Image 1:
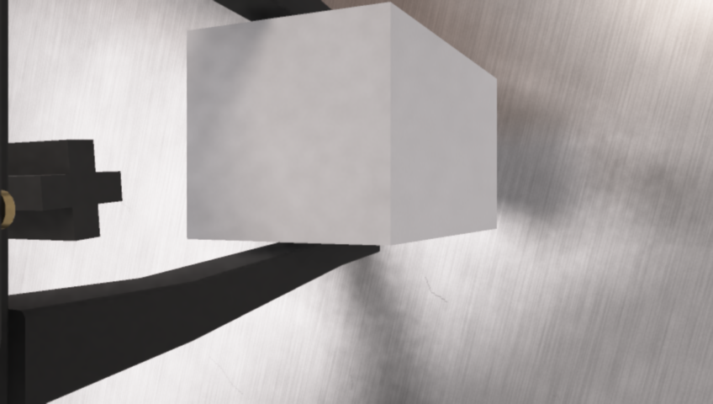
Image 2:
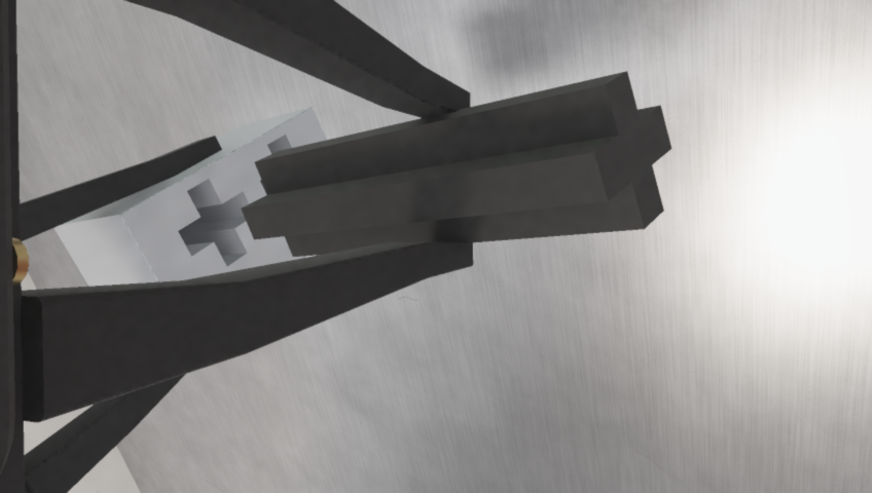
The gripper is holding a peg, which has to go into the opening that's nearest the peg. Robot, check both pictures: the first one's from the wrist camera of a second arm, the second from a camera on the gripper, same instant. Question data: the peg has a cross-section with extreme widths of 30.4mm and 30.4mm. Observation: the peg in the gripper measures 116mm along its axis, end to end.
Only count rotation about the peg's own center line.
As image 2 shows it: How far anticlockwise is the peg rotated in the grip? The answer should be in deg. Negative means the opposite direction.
24
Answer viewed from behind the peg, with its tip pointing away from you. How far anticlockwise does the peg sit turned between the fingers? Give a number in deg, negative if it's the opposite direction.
24
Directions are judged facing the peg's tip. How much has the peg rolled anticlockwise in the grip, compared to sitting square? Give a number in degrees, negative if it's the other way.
-24
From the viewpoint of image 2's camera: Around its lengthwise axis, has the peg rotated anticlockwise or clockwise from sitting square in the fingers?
anticlockwise
